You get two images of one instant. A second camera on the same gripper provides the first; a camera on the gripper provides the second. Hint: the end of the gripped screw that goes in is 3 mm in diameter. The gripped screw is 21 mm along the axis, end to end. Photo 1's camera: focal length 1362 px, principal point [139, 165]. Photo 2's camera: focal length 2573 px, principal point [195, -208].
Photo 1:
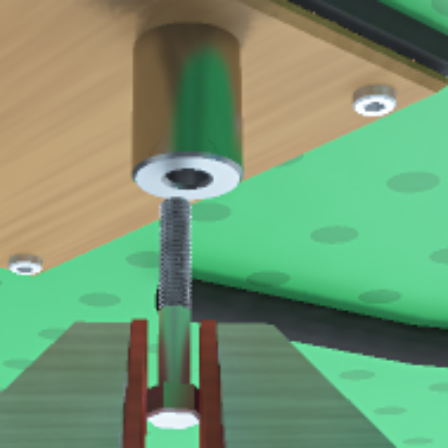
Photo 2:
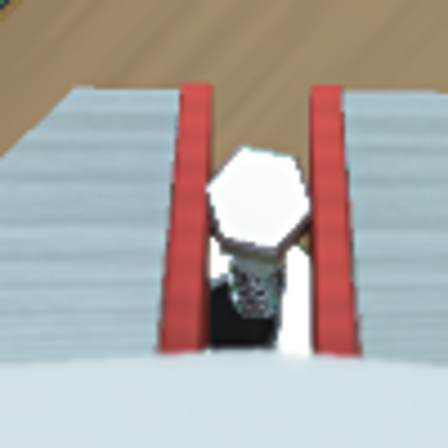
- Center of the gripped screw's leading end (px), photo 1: [175, 203]
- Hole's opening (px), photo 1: [187, 179]
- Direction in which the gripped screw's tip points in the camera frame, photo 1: [0.02, -0.87, 0.49]
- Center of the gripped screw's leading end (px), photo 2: [258, 292]
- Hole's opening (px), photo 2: [237, 315]
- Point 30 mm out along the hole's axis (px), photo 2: [227, 129]
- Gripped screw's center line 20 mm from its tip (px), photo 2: [258, 204]
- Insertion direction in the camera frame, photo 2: [0.03, 0.45, 0.89]
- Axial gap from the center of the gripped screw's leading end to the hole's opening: 2.2 mm
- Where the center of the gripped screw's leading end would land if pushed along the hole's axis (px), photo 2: [258, 303]
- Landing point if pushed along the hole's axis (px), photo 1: [175, 182]
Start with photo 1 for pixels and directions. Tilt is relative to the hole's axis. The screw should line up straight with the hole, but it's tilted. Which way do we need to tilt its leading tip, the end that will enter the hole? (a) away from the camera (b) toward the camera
b
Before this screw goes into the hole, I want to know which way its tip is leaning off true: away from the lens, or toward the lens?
Away from the lens
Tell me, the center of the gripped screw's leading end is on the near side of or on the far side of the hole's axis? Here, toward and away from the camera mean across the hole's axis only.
Far side
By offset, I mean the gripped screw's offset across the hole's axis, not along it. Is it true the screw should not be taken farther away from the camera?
Yes
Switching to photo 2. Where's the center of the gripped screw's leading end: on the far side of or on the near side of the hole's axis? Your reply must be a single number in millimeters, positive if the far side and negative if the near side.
+0.6
